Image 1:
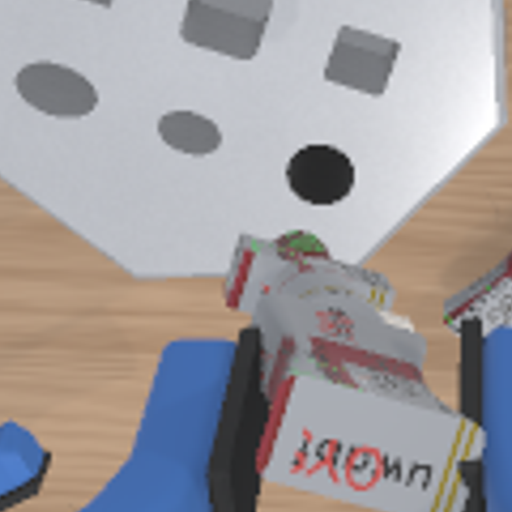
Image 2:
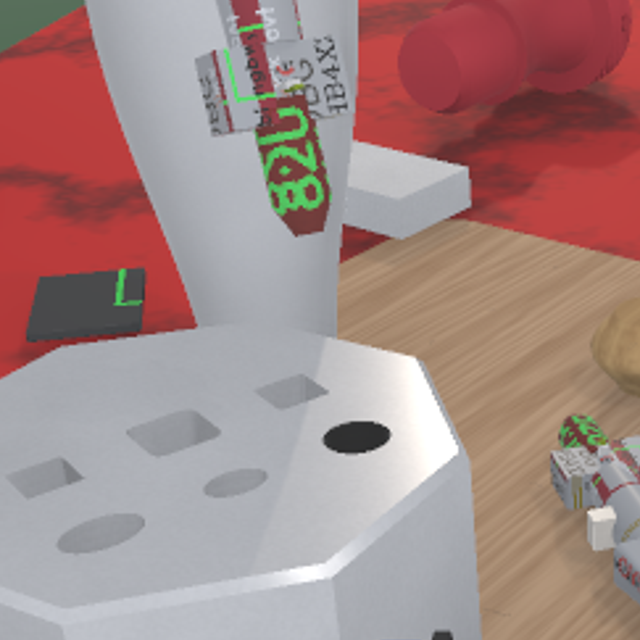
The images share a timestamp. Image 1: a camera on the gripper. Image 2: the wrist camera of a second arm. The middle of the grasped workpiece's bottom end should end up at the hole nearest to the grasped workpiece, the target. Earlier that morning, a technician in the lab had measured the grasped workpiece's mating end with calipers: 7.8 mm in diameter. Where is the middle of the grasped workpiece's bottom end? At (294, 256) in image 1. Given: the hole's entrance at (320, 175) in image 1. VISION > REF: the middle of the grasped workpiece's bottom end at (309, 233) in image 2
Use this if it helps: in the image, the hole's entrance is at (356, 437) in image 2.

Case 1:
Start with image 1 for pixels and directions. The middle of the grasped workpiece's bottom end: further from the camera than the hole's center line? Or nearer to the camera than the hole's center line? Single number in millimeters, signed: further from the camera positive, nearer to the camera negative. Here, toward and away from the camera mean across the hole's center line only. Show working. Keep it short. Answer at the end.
Image 1: tip at (294, 256), hole at (320, 175)
Image 2: tip at (309, 233), hole at (356, 437)
Let g be the gap along the axis, d the offset away from image 1's camera, and s the offset to the right in image 1
s ≈ -1.2 mm
In image 1 it looks 10.2 mm out along the axis: 0.46 g + 0.89 d = 10.2
In image 2 it looks 26.6 mm out along the axis: 0.88 g - 0.39 d + 0.29 s = 26.6
Solving: g = 29.0 mm, d = -3.6 mm
So: -3.6
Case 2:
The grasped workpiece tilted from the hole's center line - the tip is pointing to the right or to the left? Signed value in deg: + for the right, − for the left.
-7
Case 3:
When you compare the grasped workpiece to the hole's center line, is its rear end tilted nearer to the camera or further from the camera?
Nearer
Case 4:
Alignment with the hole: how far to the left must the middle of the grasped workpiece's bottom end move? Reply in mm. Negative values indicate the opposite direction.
-1.2
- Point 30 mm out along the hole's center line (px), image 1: (299, 288)
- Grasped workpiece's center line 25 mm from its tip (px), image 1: (312, 302)
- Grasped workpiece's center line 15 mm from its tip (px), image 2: (282, 116)
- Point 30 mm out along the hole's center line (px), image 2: (334, 232)
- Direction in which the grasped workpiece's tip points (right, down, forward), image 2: [0.19, 0.96, 0.21]
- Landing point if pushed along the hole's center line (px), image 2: (332, 431)
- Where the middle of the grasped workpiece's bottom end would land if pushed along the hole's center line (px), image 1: (316, 149)
